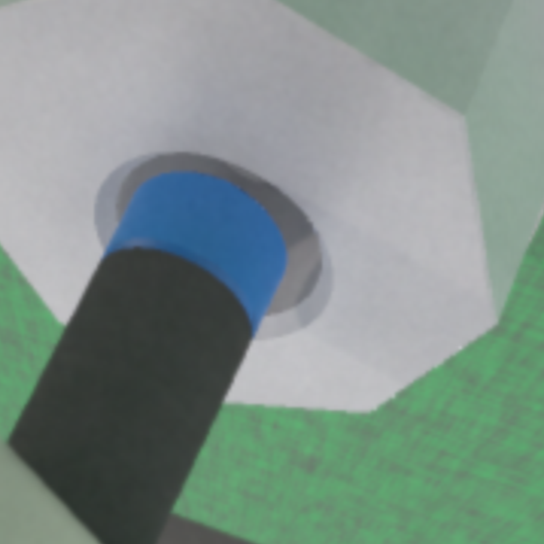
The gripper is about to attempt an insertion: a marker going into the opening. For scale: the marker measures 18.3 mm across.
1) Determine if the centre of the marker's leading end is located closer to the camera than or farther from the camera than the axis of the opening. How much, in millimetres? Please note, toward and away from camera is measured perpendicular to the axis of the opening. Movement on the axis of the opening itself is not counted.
6 mm closer
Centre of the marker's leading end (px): [210, 233]
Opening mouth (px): [209, 257]
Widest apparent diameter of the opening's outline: 220 px
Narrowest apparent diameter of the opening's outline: 142 px
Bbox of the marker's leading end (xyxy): [141, 172, 281, 287]
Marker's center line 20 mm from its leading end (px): [133, 388]
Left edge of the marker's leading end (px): [143, 198]
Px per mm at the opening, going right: 8.7
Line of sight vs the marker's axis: 54°
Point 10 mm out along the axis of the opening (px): [175, 329]
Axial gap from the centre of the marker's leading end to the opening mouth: 2 mm
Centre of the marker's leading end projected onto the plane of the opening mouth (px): [215, 221]
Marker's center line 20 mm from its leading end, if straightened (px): [137, 389]
